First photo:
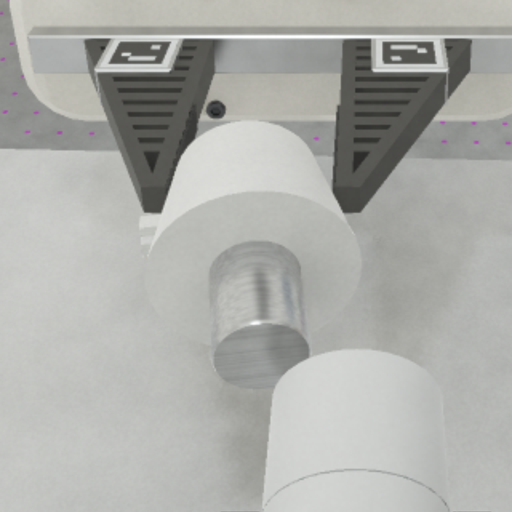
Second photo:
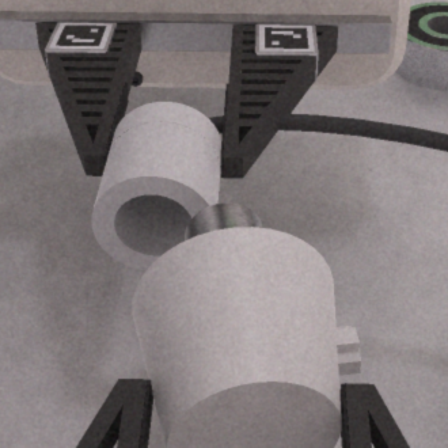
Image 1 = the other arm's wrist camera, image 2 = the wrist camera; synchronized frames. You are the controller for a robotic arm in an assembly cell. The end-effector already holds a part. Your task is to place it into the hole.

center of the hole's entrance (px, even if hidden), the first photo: (357, 404)
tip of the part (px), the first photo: (261, 357)
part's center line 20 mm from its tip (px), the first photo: (254, 266)
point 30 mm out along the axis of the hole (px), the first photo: (359, 259)
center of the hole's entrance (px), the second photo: (153, 225)
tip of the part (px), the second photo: (223, 230)
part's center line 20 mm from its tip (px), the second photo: (235, 311)
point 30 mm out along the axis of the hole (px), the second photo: (132, 344)
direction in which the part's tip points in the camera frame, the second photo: [-0.13, -0.51, 0.85]
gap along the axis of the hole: 5.6 mm
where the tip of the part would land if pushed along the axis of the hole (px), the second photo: (224, 211)
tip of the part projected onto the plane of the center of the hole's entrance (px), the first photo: (258, 387)
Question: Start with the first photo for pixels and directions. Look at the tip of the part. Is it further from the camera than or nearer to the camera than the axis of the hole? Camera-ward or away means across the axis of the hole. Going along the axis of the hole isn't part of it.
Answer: nearer
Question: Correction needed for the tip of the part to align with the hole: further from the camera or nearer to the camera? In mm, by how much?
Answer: 2.9 mm further
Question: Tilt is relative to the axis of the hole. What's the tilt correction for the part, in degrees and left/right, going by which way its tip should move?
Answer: 9° left
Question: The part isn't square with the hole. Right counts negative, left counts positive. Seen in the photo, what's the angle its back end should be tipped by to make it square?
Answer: -9°
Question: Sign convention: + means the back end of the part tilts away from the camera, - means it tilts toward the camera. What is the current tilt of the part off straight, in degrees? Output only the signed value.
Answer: +3
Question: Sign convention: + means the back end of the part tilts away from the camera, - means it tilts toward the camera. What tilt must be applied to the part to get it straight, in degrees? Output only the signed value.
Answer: -3
